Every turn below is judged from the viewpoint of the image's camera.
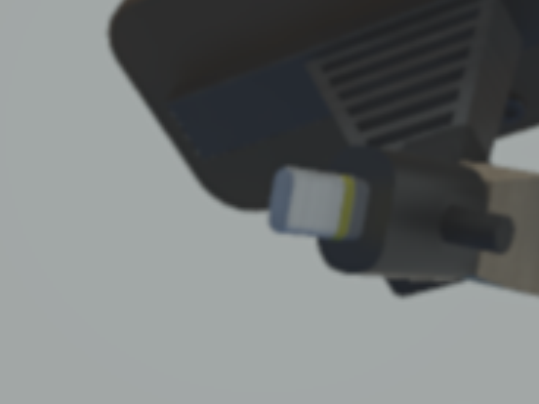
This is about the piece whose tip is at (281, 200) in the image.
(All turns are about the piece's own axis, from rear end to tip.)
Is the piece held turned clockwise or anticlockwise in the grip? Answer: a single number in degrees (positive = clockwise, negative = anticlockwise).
25
